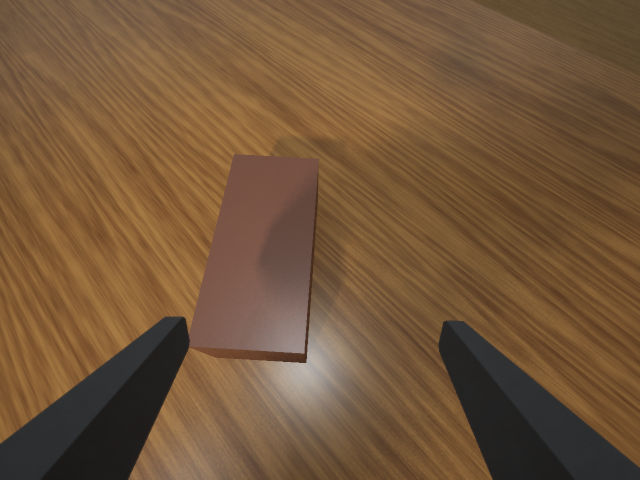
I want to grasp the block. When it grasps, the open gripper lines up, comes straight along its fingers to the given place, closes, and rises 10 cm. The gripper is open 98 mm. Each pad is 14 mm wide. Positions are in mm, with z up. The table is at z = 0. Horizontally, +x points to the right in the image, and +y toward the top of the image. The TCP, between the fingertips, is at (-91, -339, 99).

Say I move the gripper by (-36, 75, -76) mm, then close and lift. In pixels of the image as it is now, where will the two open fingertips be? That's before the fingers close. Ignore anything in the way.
(198, 244) and (333, 246)

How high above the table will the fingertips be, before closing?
23 mm

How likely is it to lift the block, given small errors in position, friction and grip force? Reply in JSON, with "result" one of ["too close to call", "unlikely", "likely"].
{"result": "likely"}

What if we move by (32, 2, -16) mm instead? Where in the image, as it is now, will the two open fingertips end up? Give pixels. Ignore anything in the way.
(275, 331) and (497, 335)

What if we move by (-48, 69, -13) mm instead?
(132, 200) and (317, 203)
